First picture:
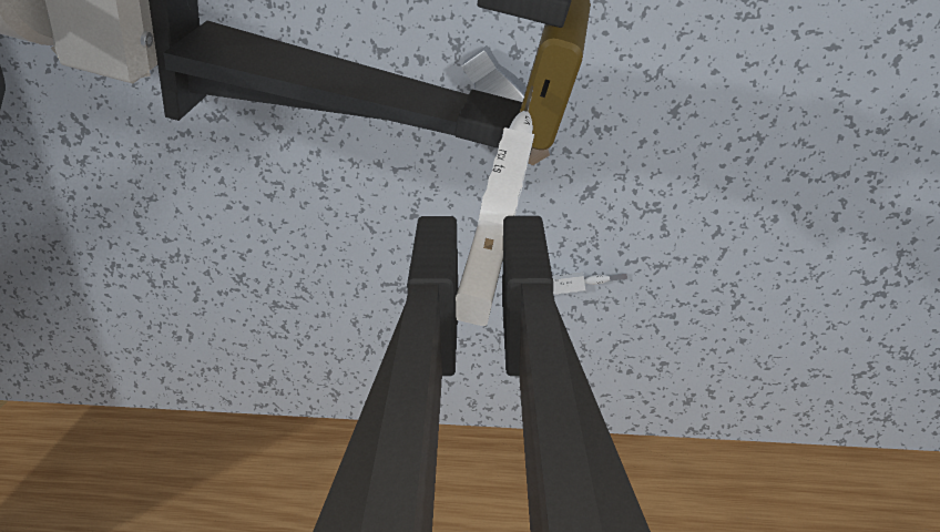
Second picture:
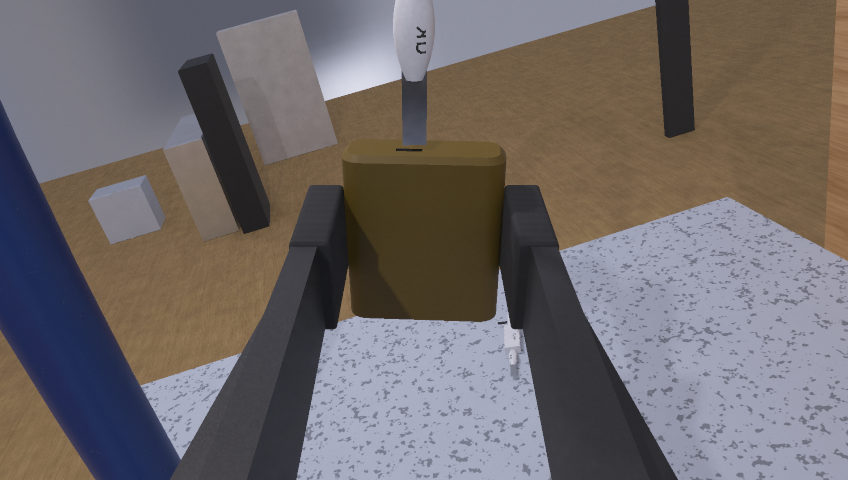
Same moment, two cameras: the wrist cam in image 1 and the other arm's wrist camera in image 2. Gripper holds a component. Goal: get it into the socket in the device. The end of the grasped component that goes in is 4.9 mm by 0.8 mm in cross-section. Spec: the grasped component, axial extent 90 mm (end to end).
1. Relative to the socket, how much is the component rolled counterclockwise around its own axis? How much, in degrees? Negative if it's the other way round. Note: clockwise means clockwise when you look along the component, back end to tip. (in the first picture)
4.4
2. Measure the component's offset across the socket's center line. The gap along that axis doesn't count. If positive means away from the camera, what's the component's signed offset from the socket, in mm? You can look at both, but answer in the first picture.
+1 mm
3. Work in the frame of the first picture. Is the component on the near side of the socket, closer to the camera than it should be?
No
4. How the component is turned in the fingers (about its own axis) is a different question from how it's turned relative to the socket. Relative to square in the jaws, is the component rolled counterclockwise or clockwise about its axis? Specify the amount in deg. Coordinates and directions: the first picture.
Clockwise, 8.7 deg
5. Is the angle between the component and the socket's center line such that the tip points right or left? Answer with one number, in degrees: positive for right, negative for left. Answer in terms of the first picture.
0.4
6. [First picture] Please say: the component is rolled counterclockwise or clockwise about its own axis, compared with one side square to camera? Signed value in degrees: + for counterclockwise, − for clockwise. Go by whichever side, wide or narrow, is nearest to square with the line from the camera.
2.8
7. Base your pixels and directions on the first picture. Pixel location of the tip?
(530, 93)
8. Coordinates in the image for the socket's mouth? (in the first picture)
(545, 88)
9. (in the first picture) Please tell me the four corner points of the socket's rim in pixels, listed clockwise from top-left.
(545, 78), (550, 80), (544, 97), (539, 96)
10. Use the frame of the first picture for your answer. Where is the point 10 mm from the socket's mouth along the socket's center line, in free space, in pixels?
(541, 104)
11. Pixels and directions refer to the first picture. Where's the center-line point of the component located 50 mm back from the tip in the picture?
(503, 192)
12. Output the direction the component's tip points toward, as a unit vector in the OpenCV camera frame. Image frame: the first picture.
[0.19, -0.64, 0.75]
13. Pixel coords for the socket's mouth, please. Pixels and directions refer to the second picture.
(409, 150)
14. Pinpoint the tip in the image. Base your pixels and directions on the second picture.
(414, 144)
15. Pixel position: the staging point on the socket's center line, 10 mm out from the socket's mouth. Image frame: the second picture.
(408, 103)
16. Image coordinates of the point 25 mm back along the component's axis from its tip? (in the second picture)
(414, 18)
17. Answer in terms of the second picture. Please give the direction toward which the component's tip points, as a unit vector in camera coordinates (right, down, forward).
[0.00, 0.87, 0.49]
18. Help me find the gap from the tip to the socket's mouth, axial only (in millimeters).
3 mm
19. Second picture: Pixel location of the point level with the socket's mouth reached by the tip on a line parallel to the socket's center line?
(414, 156)
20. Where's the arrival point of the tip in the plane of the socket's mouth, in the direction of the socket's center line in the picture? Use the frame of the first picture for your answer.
(532, 89)
